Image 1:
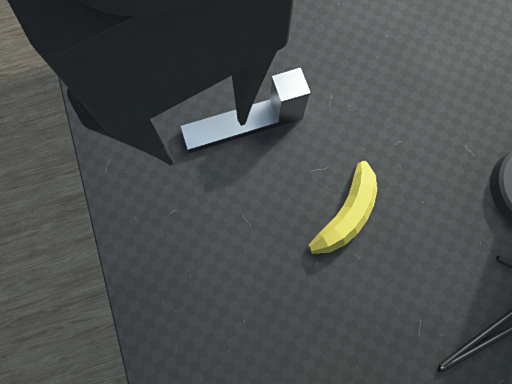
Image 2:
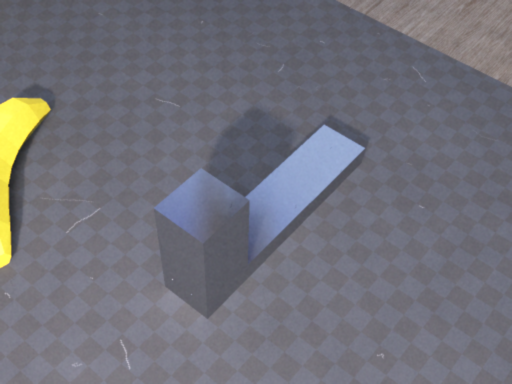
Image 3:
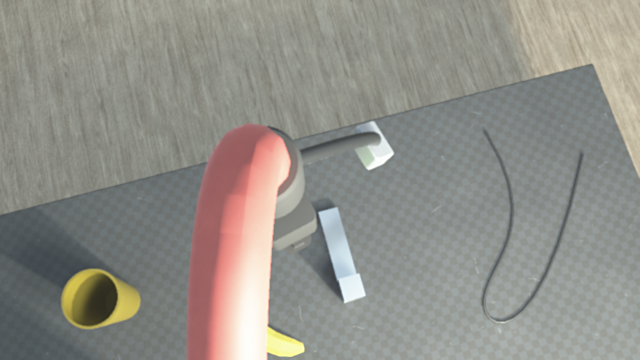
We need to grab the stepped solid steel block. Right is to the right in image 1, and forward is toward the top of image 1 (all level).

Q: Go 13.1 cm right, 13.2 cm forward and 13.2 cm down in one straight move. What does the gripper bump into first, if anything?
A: The stepped solid steel block
